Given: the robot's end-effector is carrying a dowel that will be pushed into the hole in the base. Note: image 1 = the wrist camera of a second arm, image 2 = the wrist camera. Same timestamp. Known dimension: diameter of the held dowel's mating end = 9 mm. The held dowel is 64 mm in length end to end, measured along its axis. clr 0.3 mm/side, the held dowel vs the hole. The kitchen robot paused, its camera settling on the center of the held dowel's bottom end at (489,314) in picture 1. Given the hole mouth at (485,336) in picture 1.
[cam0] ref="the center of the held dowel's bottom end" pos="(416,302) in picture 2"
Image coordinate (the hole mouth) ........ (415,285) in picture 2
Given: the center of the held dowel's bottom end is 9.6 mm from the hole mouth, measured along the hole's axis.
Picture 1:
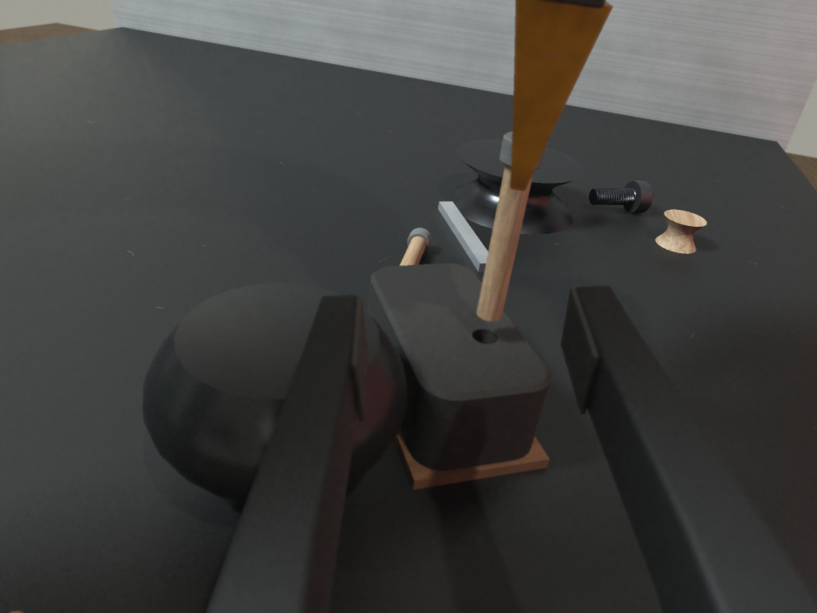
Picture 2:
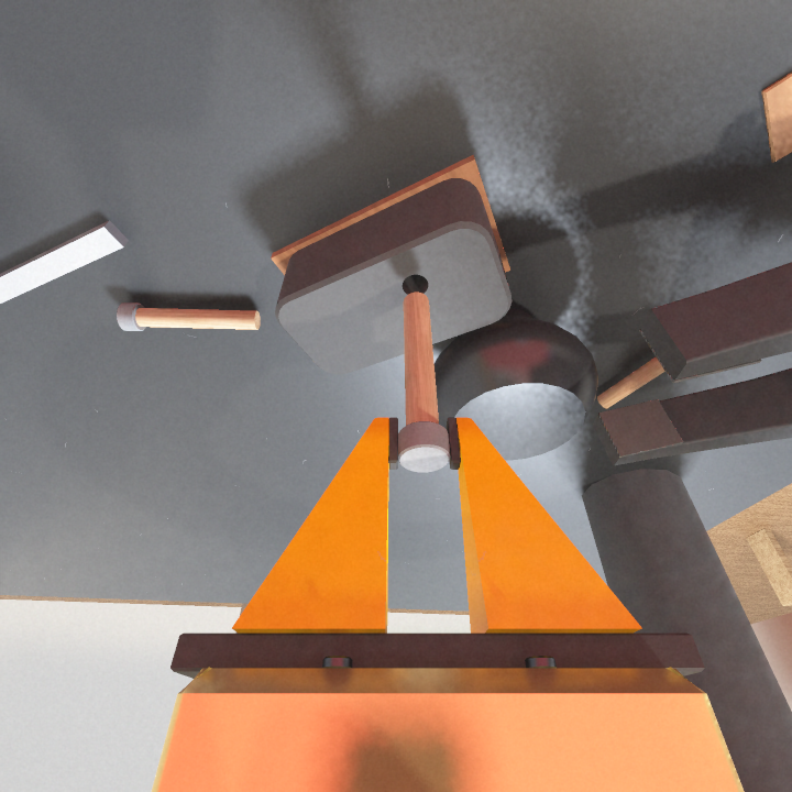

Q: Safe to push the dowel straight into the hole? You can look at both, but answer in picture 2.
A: Yes. It's lined up and straight, so push it straight in.
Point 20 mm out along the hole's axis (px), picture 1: (494,289)
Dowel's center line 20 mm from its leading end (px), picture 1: (499,265)
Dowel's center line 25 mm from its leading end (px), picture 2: (418,352)
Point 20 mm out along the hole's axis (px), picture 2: (417,321)
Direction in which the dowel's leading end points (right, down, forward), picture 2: [0.00, -0.77, 0.64]
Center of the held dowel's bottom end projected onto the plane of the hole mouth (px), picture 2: (415,286)
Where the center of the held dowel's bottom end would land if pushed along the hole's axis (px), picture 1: (484,336)
